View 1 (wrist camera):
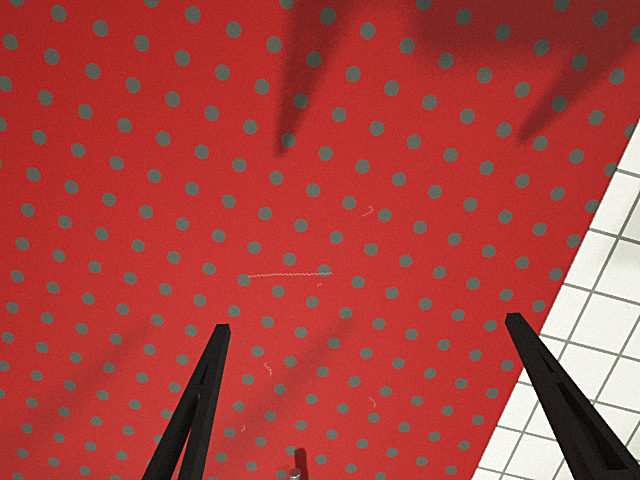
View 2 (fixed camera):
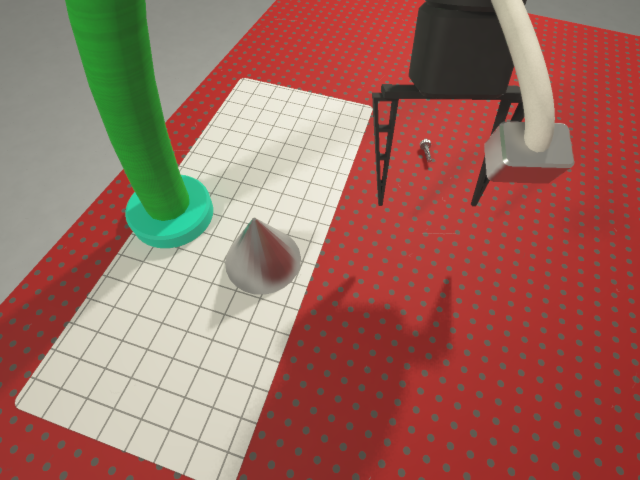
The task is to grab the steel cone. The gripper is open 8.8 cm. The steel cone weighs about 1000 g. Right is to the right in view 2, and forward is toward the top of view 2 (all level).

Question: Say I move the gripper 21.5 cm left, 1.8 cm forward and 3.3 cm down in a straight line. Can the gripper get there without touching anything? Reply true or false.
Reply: true
